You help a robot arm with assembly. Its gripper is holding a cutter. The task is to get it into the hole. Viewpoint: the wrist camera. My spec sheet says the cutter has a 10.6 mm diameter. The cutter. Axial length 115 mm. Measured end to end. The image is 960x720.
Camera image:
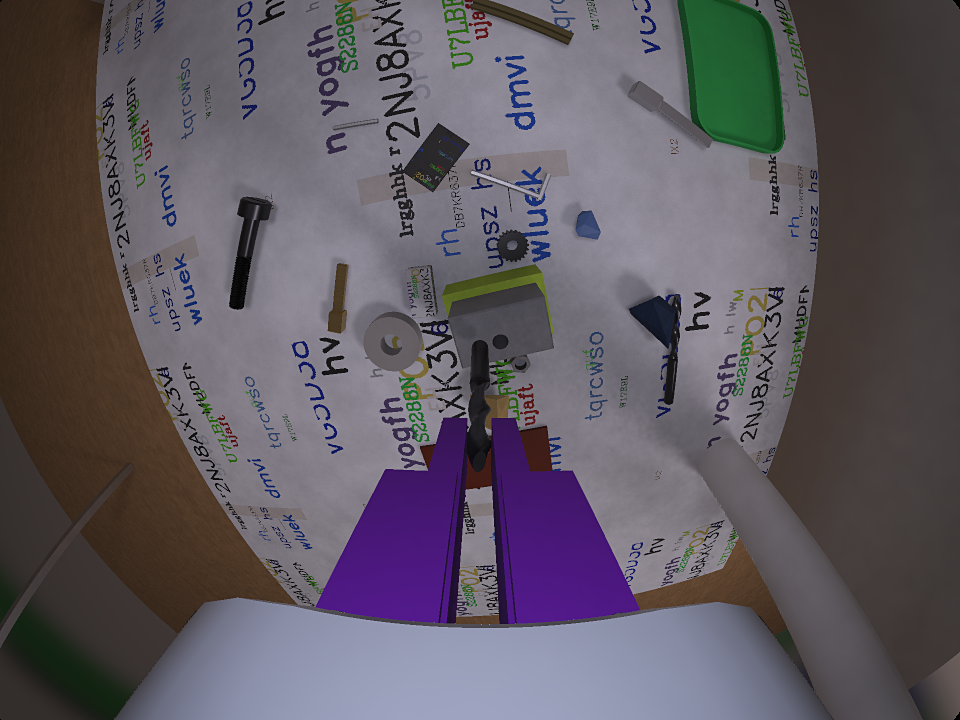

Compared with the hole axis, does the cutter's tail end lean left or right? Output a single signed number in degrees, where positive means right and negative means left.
0

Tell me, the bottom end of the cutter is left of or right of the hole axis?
Left

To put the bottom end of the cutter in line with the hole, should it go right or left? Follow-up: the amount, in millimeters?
Right, 13.6 mm

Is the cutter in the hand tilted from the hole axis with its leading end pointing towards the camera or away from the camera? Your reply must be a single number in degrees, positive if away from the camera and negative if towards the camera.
1

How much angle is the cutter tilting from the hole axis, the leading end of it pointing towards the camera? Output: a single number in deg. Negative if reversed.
-1

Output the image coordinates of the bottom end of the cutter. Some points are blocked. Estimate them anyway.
(480, 347)

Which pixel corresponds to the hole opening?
(500, 341)

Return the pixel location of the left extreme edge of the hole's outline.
(492, 342)

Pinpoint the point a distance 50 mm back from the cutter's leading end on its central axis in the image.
(479, 382)

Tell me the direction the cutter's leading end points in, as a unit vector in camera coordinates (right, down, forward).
[0.01, -0.40, 0.92]

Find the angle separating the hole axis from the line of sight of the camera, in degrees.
22 deg

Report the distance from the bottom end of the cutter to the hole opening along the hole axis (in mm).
9.1 mm

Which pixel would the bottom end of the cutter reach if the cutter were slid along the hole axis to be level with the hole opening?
(480, 341)
